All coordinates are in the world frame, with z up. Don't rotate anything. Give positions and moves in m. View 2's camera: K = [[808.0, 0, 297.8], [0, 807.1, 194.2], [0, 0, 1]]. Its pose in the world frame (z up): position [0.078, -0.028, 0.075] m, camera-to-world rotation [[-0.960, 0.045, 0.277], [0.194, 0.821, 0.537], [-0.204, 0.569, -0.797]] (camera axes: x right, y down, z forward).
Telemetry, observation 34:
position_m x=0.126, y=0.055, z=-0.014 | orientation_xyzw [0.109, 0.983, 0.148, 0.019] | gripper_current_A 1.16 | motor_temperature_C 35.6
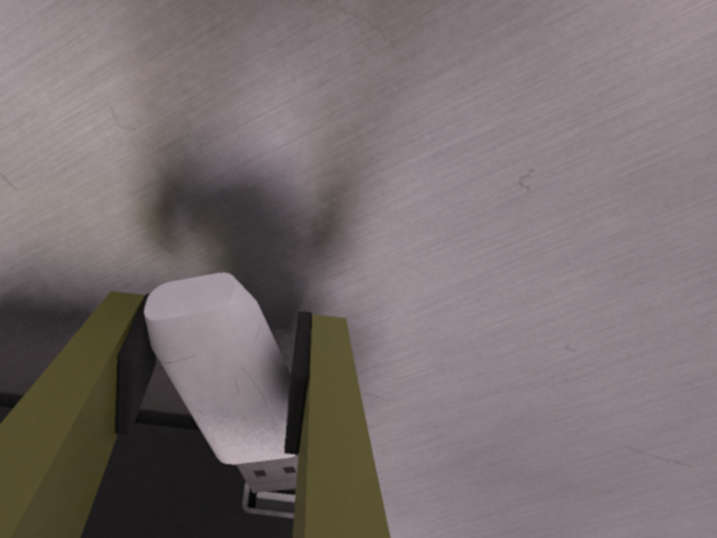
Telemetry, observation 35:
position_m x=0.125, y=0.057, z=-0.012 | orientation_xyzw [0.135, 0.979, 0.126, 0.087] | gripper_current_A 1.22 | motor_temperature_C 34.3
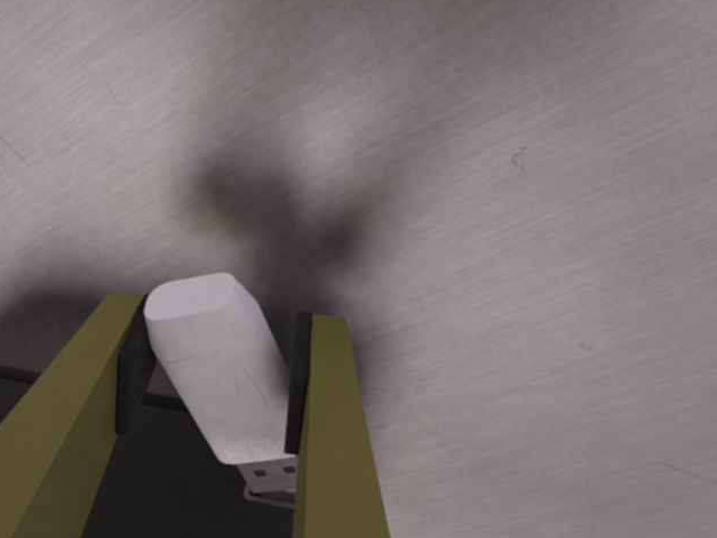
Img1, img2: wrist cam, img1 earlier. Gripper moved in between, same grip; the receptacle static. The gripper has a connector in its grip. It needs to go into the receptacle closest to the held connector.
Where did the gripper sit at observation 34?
x=0.126, y=0.055, z=-0.014
